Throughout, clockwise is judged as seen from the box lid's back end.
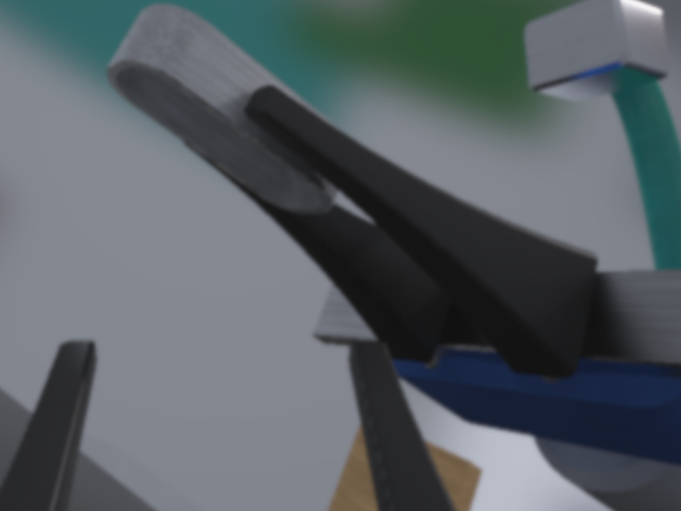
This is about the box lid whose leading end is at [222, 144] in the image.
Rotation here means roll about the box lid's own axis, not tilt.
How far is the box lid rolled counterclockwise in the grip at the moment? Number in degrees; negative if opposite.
4
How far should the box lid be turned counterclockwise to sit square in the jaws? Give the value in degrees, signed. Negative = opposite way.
-4
